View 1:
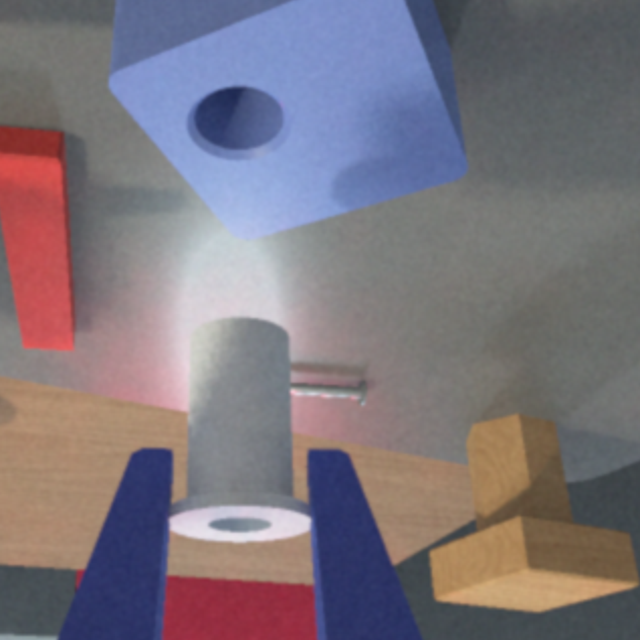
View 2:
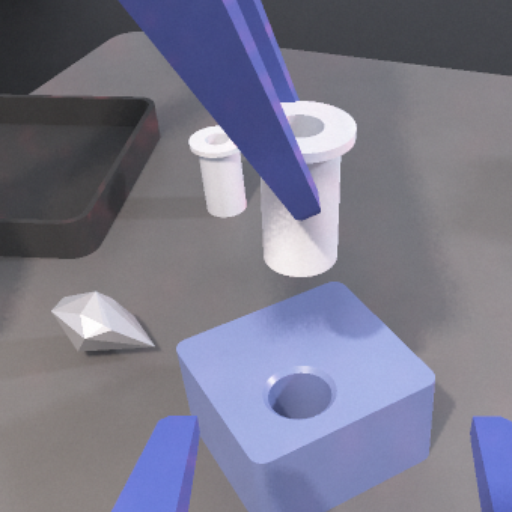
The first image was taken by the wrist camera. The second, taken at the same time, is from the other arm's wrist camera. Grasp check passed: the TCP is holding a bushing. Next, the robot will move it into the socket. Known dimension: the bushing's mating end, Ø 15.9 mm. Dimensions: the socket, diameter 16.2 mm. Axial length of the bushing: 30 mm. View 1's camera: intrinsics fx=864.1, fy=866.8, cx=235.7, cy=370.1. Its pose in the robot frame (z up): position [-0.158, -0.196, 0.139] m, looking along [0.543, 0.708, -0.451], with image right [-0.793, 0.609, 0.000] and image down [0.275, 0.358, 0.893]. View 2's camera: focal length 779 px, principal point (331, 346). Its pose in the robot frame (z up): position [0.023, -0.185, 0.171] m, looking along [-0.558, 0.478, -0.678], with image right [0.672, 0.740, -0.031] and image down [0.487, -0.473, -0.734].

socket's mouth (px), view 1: (239, 125)
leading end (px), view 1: (239, 339)
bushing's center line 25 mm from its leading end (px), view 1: (240, 492)
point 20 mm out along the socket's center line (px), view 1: (239, 216)
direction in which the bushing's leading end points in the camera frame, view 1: [0.00, -0.92, 0.40]
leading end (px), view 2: (300, 254)
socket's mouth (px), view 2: (299, 391)
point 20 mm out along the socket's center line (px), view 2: (294, 332)
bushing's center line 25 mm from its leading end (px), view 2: (300, 149)
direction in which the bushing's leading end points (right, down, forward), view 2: [-0.02, 0.74, 0.67]
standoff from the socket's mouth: 42.2 mm
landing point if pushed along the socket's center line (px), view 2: (310, 390)
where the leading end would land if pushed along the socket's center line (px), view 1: (239, 135)

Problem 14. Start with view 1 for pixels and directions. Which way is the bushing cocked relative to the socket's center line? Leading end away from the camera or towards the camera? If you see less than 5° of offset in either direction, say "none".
none

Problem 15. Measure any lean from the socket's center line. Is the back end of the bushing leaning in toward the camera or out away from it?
away

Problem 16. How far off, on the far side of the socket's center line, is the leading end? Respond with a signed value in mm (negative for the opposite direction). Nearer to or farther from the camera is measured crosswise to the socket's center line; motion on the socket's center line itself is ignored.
2.7
